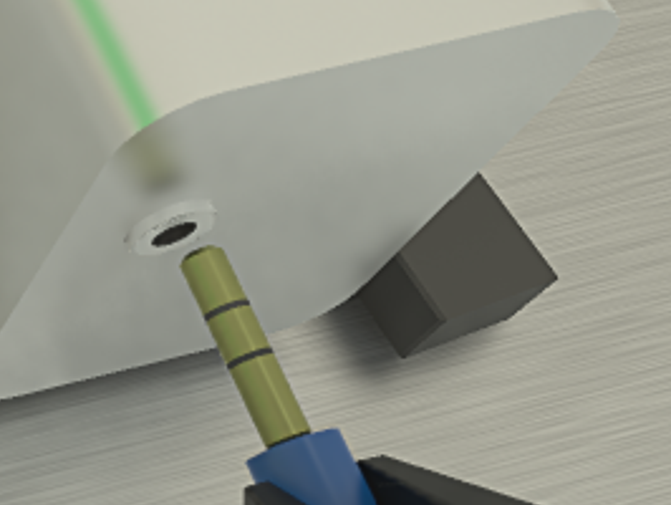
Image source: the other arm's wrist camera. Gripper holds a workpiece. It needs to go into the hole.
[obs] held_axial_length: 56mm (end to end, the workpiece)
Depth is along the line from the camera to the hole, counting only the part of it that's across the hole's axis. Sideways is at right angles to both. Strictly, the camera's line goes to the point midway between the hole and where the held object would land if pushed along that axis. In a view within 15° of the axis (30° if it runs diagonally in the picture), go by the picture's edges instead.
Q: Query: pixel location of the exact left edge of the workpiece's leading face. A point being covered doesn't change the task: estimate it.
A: [183, 258]

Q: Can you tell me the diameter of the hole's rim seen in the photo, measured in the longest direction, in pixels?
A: 49

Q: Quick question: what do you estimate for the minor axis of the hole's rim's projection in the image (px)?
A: 16

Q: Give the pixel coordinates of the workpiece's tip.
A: [198, 252]

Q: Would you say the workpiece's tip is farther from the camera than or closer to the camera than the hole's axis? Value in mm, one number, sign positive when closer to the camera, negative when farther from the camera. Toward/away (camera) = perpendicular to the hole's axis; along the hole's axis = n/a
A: -1

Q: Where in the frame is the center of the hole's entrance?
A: [174, 234]

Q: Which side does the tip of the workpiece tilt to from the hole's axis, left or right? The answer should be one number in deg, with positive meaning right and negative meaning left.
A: 1.2

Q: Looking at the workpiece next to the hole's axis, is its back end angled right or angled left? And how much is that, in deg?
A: 1.2 deg left

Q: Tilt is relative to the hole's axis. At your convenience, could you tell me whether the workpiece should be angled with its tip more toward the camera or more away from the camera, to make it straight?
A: Away

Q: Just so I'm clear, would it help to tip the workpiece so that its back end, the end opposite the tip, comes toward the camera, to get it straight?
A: Yes

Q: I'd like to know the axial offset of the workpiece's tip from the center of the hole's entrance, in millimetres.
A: 3

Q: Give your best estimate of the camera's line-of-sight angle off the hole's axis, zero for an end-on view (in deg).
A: 69.9

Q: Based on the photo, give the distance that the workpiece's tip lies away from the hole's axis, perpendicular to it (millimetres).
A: 2
